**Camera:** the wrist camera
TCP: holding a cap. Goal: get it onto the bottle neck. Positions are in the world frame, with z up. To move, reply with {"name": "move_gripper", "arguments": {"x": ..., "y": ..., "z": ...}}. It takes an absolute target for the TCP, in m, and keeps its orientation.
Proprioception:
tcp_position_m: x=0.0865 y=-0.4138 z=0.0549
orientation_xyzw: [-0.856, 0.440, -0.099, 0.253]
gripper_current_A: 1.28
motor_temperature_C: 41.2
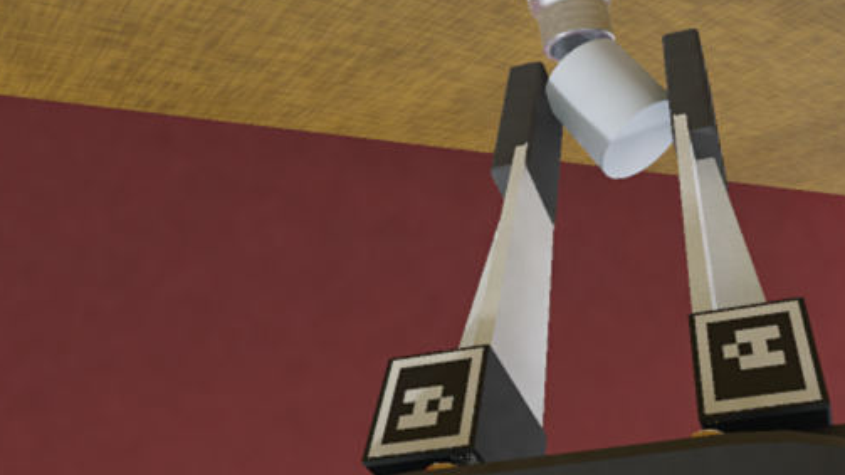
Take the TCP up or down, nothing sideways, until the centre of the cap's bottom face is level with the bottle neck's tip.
{"name": "move_gripper", "arguments": {"x": 0.0865, "y": -0.4138, "z": 0.0473}}

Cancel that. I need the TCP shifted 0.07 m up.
{"name": "move_gripper", "arguments": {"x": 0.0865, "y": -0.4138, "z": 0.1249}}
